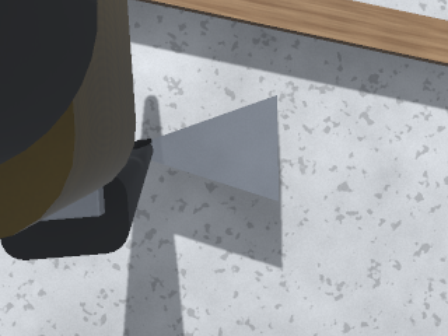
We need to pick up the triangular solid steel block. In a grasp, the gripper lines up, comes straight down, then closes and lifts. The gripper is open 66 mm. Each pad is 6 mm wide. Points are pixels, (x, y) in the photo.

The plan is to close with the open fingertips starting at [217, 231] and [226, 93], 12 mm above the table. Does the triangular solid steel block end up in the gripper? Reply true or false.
true
